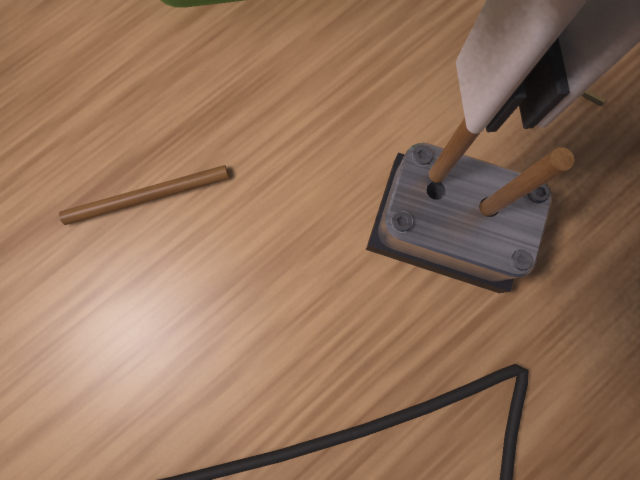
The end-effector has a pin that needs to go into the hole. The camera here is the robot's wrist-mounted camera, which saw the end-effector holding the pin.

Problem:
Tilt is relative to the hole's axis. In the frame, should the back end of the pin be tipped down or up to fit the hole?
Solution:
down

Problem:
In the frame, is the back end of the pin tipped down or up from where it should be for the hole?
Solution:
up

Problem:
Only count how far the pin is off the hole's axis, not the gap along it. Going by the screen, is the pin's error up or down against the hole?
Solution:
The error is up on the screen.
